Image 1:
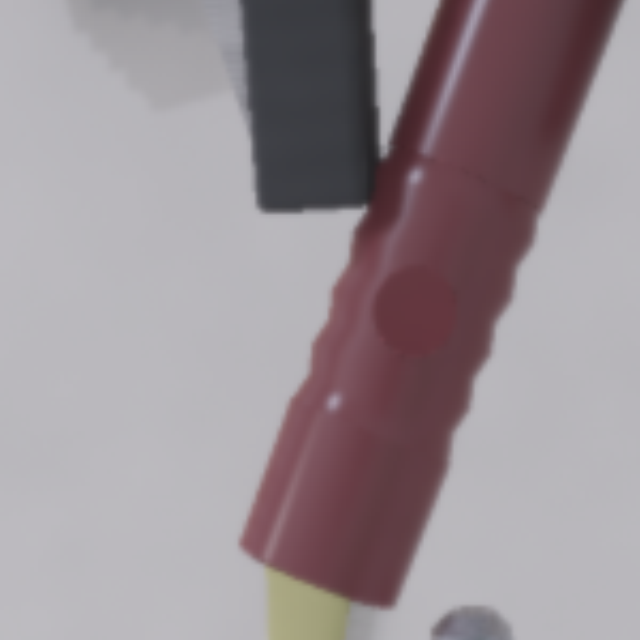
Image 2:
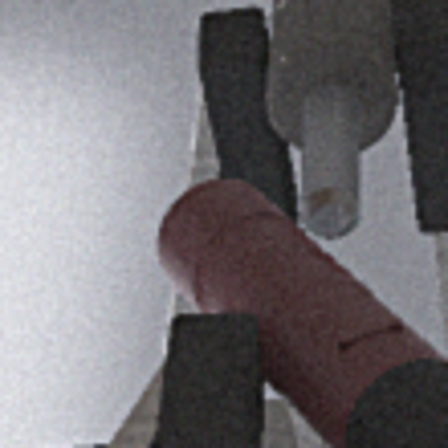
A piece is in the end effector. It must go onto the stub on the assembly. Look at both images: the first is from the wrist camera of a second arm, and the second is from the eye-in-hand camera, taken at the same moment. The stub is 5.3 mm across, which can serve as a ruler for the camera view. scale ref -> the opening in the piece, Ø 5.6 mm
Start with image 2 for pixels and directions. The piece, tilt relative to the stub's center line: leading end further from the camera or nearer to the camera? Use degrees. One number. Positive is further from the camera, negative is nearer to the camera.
12

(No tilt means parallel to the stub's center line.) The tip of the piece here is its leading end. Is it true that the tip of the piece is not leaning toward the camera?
Yes

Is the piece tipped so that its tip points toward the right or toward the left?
Its tip points toward the left.

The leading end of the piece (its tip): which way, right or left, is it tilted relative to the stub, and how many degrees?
Left, 23°
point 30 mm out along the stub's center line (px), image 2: (327, 430)
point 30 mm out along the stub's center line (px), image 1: (448, 91)

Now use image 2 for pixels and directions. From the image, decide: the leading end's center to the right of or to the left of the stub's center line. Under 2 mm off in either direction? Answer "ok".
left

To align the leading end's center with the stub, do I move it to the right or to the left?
right
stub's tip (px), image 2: (330, 220)
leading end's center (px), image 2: (215, 237)
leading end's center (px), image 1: (316, 579)
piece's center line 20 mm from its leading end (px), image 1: (432, 268)
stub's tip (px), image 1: (470, 611)

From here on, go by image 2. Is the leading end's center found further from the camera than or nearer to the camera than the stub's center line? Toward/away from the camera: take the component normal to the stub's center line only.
further

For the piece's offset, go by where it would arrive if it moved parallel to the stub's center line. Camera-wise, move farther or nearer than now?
Nearer
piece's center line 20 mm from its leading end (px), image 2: (304, 323)
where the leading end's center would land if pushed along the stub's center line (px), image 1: (318, 616)
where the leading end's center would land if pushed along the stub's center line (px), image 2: (217, 223)
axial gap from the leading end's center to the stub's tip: 2 mm

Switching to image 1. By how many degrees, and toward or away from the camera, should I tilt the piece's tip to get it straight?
6 degrees, away from the camera.

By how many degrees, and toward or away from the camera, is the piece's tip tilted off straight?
6 degrees, toward the camera.
